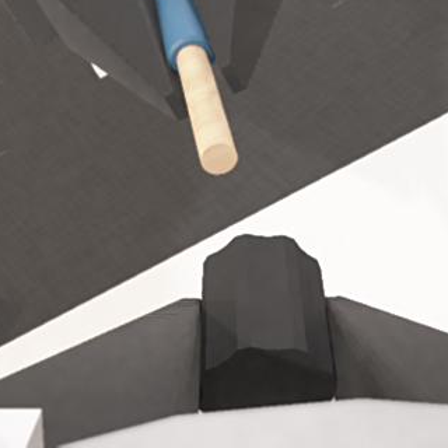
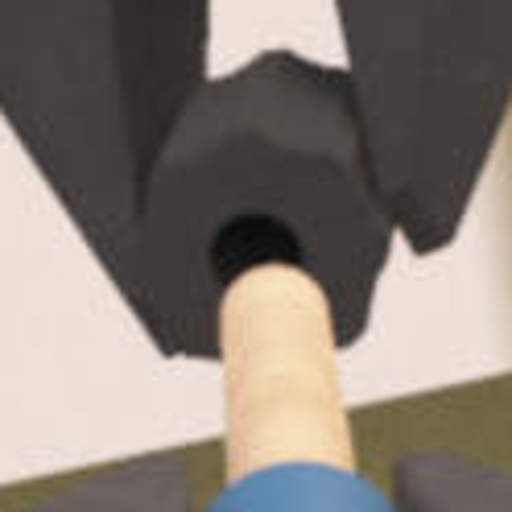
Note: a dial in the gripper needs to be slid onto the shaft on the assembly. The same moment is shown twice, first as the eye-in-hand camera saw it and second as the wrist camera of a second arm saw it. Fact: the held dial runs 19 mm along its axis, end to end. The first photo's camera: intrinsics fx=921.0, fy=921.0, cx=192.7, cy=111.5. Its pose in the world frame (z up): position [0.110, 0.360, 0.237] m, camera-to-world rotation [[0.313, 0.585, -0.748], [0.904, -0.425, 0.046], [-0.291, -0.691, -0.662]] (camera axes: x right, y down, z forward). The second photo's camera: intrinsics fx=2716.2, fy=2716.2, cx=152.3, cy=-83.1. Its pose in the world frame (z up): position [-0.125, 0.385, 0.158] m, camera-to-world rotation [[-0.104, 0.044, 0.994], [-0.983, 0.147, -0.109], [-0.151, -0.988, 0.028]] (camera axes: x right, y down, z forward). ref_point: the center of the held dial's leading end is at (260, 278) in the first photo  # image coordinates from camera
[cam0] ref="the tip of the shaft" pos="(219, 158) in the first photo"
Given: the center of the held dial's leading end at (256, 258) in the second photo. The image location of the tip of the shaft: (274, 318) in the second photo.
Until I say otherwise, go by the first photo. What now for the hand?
Swing the dial's rear end 8.3° right, pivoting on its leading end. Move the dial 1.1 mm left and 3.3 mm toward the camera. Then slide it straight on.
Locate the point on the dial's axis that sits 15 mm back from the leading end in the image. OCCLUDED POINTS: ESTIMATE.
(265, 366)
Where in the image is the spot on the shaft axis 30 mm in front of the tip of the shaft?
(256, 296)
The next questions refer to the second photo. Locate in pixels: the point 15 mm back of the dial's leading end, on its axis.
(282, 182)
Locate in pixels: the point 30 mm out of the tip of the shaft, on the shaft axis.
(259, 174)
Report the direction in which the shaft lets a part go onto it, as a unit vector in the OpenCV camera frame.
[-0.01, 0.15, -0.99]
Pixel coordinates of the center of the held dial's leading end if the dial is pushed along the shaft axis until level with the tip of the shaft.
(268, 384)
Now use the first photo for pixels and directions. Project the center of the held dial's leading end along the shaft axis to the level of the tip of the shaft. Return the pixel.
(231, 174)
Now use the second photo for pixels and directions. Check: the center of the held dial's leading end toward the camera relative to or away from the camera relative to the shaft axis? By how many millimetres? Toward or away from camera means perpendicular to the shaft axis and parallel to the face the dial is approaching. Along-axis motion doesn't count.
Away, 3.4 mm
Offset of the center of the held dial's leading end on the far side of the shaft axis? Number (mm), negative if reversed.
3.4
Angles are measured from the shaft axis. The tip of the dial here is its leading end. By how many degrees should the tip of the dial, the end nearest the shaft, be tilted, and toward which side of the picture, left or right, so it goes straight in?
8.0° to the right
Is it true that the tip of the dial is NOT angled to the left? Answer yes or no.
no
